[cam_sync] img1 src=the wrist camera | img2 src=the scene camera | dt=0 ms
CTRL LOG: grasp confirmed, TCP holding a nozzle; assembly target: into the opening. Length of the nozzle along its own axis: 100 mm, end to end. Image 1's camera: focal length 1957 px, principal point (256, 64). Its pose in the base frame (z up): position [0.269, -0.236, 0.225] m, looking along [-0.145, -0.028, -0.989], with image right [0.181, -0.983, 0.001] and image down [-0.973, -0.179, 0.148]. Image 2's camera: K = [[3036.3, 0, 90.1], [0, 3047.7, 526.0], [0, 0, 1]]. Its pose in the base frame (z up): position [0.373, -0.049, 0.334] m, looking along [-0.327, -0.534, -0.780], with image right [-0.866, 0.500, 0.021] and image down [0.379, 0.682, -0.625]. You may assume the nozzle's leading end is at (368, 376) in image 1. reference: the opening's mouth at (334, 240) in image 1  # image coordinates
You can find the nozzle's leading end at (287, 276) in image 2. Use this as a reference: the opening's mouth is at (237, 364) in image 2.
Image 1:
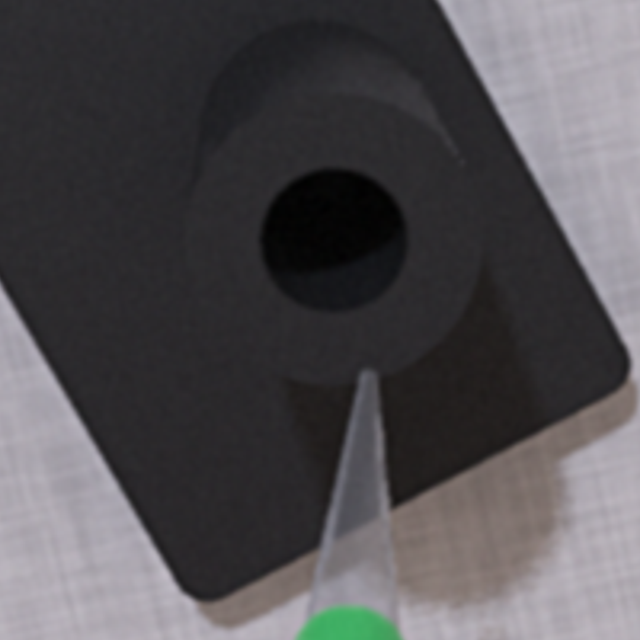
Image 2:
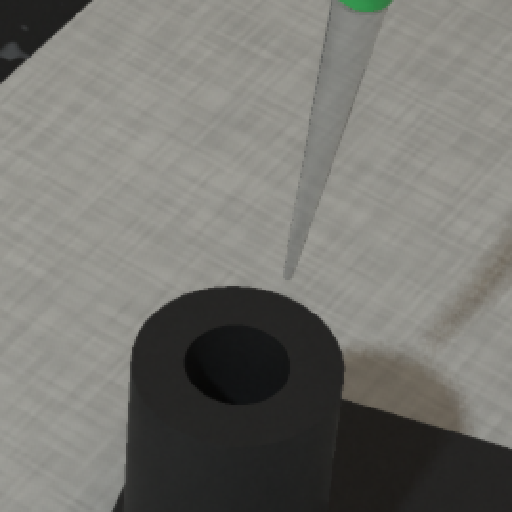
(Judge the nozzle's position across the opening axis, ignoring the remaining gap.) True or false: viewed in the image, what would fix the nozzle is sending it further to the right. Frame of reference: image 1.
False
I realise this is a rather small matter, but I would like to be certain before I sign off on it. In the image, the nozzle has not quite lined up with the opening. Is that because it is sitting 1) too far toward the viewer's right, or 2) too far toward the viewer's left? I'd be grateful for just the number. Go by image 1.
1
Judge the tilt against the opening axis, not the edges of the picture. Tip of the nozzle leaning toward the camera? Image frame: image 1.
Yes
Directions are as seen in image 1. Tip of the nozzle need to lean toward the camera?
No
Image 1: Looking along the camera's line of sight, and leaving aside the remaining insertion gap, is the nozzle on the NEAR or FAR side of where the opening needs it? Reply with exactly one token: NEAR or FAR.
FAR
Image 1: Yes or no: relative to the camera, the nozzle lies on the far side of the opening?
Yes
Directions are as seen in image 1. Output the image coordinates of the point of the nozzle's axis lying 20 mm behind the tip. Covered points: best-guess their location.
(362, 475)
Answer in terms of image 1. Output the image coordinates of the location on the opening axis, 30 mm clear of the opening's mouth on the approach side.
(351, 340)
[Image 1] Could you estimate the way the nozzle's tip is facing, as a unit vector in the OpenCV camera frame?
[0.08, -0.21, 0.97]
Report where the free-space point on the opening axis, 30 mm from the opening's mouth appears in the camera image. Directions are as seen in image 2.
(253, 187)
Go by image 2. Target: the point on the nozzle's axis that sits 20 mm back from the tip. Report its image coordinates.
(317, 160)
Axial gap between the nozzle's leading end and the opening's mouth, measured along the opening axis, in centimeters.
0.6 cm
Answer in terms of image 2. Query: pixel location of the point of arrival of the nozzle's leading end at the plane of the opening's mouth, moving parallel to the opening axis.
(283, 312)
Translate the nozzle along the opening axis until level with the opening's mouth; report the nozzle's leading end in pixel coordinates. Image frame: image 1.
(364, 354)
